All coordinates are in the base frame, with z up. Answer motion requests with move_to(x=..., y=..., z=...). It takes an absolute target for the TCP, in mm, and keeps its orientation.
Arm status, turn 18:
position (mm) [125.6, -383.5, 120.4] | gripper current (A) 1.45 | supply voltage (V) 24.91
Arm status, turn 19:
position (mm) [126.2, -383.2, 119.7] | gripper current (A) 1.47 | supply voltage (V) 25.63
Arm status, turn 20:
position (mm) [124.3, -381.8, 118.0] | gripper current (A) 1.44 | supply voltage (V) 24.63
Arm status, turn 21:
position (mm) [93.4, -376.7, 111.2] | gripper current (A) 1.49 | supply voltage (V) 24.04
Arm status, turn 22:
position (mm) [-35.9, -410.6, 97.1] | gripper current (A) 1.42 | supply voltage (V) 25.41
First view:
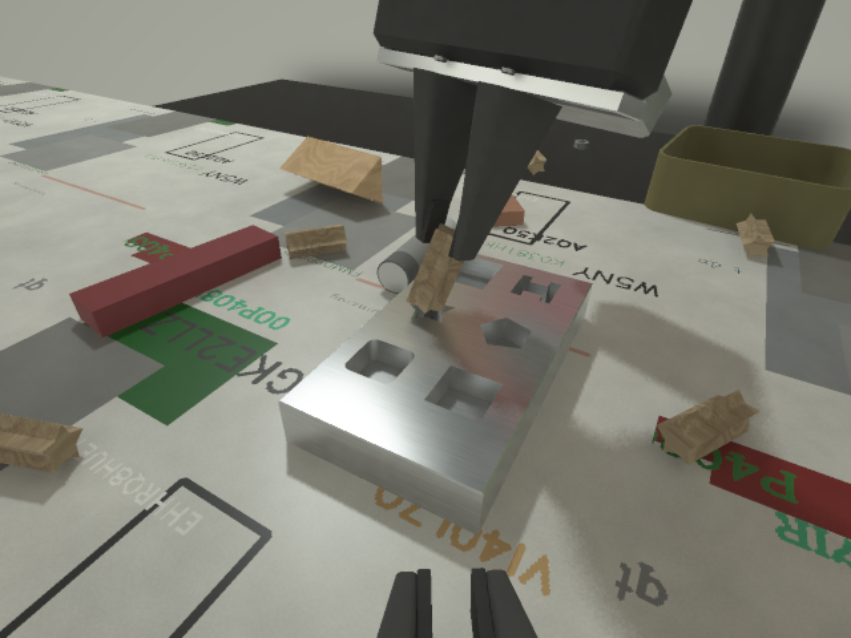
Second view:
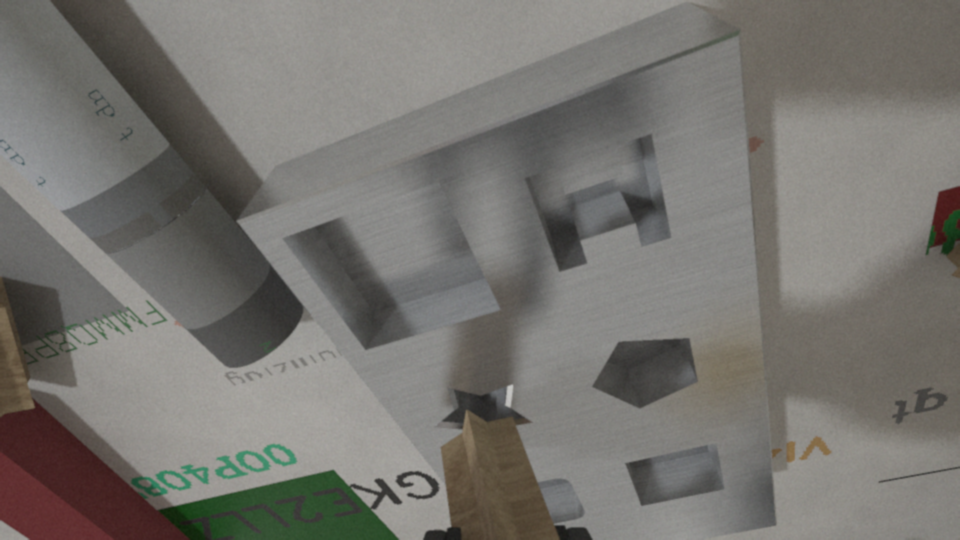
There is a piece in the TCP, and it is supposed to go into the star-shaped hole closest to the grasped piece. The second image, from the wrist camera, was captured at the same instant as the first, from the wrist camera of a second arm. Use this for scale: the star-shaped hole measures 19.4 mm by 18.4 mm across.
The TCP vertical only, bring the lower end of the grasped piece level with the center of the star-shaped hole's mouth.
move_to(x=-35.9, y=-410.6, z=92.7)

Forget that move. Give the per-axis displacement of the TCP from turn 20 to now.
[-160.2, -28.8, -20.9]

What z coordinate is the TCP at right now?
97.1
